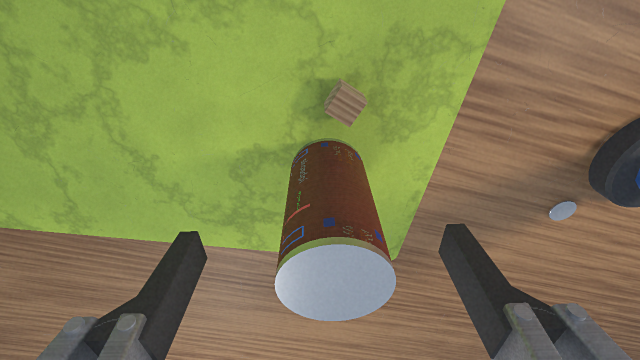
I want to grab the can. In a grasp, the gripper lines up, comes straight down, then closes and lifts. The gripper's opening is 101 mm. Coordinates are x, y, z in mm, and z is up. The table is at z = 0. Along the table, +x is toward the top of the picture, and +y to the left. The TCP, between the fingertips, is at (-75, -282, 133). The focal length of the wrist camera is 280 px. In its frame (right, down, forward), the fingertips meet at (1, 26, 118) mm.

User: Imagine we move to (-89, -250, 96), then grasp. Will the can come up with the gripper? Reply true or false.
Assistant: false
